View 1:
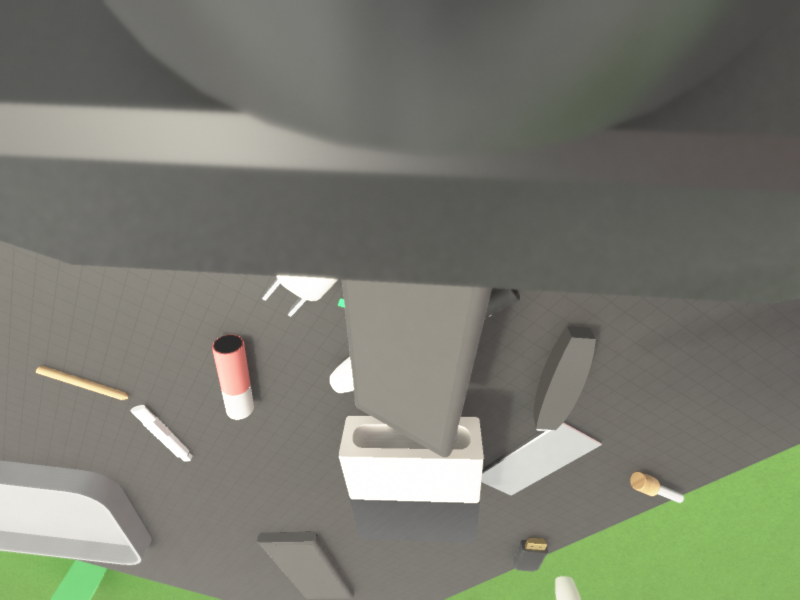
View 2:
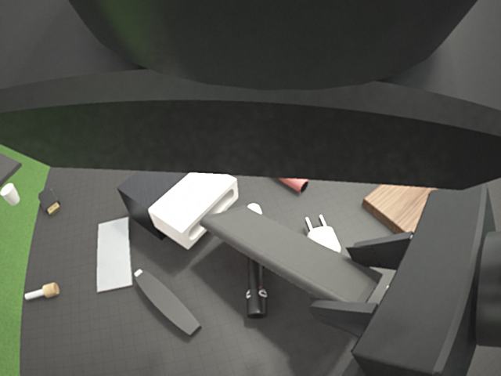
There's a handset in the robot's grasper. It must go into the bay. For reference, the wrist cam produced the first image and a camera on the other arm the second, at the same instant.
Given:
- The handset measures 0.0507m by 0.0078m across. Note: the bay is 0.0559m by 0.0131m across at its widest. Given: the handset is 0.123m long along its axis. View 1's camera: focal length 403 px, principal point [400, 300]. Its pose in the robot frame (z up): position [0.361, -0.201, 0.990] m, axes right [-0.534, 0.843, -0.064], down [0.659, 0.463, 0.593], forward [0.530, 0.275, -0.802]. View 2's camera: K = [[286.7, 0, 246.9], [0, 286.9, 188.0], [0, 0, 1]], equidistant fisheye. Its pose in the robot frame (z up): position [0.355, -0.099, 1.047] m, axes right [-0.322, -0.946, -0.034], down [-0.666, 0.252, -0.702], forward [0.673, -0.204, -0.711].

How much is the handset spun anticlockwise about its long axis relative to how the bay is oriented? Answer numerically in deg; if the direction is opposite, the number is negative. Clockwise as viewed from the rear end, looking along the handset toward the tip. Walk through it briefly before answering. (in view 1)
Across its tip, its midline runs from [357, 399] to [451, 452]
Matched to the bay, that would run from [347, 421] to [456, 428]
So it's rolled about 28° clockwise
Answer: -28

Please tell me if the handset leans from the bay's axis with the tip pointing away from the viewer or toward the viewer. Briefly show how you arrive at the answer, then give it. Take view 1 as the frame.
Tip at [402, 424]
50 mm back along its center line: [405, 358]
If it were straight, that would be at [393, 344]
The difference has a component of 13.2 px toward the viewer
At about 1.81 px/mm, that's 13.2 / 1.81 = 7.3 mm
Its rear end leans asin(7.3 / 50) = 8° that way, so its tip points away from the viewer
Answer: Away

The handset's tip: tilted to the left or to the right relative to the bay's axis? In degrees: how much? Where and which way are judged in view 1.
Left, 4 degrees

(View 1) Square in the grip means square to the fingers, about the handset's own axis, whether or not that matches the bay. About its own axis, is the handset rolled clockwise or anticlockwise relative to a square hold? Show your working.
Across its tip, its midline runs from [357, 399] to [451, 452]
Square in the fingers, that would run from [347, 421] to [456, 428]
So it's rolled about 28° clockwise
Answer: Clockwise

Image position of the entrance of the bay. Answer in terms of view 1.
[410, 436]

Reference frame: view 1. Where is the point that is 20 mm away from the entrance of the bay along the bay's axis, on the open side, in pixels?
[408, 409]

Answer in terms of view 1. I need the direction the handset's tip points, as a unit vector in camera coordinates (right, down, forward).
[-0.02, 0.72, 0.70]

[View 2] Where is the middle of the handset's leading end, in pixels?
[224, 215]

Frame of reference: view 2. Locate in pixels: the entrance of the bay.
[212, 213]

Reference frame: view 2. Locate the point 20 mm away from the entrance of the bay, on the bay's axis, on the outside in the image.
[233, 224]

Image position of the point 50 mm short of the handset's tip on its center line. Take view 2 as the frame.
[275, 243]

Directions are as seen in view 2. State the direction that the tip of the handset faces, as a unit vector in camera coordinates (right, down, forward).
[-0.75, -0.35, 0.57]

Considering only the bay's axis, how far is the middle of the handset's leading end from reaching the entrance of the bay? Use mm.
8.7 mm

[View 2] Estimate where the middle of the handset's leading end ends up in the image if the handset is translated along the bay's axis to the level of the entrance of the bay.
[215, 210]

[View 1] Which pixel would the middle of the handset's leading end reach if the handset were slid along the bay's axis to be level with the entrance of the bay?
[403, 436]

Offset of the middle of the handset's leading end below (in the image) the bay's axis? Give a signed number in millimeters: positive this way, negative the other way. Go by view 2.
-3.1

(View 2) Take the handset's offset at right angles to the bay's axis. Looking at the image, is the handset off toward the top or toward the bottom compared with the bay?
It's off toward the top of the image.
